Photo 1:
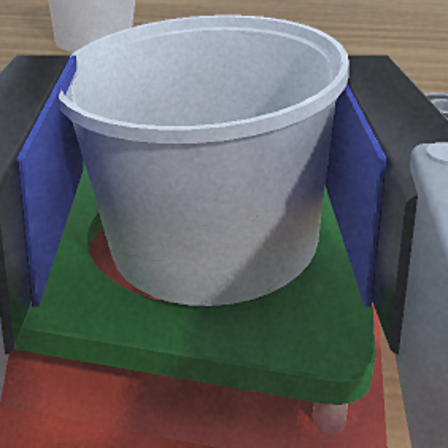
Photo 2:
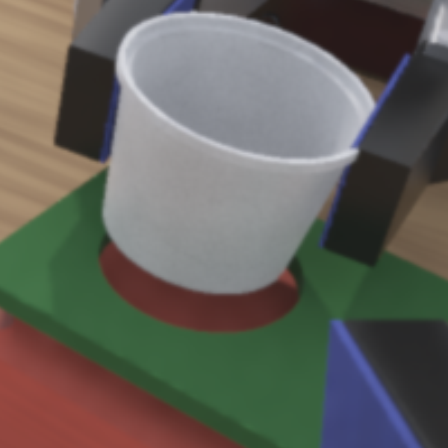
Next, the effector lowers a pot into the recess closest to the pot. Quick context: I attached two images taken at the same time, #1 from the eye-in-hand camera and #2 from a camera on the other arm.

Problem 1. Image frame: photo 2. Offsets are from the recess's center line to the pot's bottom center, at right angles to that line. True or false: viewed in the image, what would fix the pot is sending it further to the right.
True
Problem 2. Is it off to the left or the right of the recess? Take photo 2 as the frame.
left
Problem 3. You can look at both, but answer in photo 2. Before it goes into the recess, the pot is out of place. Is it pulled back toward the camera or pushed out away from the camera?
Pushed out
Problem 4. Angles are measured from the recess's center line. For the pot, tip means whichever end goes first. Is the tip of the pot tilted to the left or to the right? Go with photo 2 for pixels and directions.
The tip is tilted to the left.
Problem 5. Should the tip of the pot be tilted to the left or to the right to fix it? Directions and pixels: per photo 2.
The tip should be tilted to the right.
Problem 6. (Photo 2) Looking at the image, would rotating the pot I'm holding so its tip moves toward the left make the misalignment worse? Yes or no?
Yes
